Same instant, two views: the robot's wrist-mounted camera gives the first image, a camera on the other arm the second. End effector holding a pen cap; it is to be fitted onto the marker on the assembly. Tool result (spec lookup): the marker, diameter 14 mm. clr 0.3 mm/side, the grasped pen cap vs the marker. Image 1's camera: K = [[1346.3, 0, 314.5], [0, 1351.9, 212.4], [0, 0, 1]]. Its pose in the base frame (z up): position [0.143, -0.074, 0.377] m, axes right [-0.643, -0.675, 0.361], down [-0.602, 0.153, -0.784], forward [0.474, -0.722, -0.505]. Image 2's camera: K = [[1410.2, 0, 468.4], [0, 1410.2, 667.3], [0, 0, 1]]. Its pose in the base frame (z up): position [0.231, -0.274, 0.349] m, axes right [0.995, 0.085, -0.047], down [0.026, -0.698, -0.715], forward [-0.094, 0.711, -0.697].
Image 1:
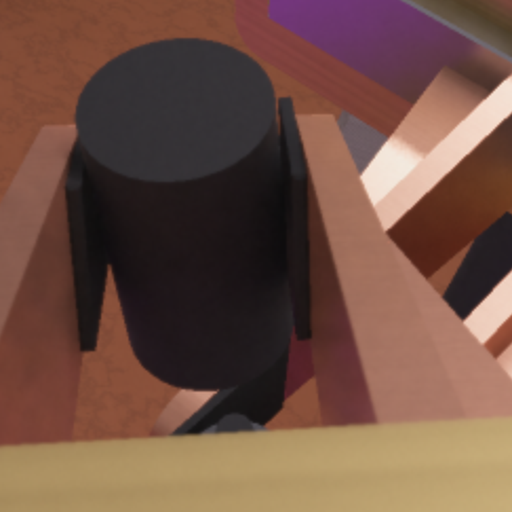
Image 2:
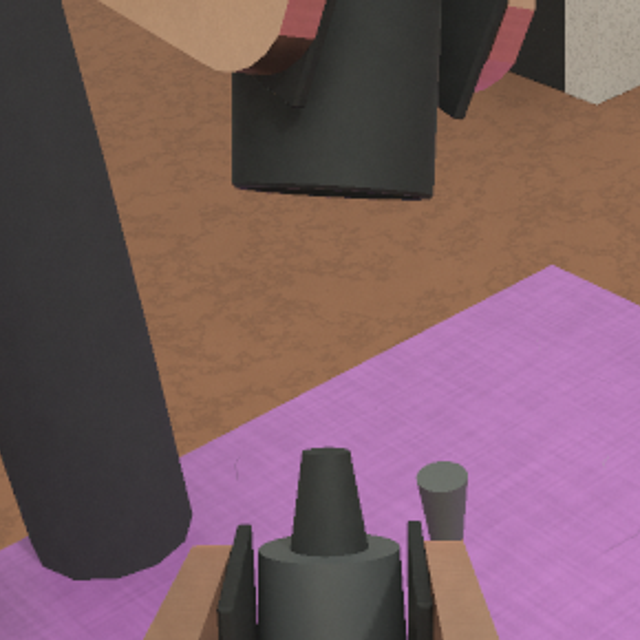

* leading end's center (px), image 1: (211, 322)
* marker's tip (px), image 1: (234, 429)
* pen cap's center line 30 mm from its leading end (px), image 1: (176, 113)
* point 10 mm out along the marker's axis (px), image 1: (232, 382)
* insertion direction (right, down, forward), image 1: [-0.02, 0.63, 0.77]
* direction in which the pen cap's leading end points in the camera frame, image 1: [0.04, 0.65, 0.76]
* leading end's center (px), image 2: (333, 193)
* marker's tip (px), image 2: (326, 451)
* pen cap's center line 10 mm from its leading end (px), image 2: (336, 65)
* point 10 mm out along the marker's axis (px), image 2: (322, 334)
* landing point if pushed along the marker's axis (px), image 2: (341, 448)
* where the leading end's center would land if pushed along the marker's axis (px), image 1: (218, 430)
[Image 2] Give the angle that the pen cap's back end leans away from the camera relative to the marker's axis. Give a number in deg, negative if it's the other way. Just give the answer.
1.4
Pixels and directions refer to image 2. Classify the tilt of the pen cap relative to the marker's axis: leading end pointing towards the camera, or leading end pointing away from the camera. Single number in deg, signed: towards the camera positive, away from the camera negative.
1.4
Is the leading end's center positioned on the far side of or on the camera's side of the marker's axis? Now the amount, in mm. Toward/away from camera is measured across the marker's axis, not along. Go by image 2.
far side, 1 mm
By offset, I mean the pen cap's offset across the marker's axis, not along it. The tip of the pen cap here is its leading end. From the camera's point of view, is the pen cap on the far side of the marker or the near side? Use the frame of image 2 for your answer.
The far side
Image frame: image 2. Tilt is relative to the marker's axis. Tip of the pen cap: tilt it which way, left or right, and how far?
3.3° to the right
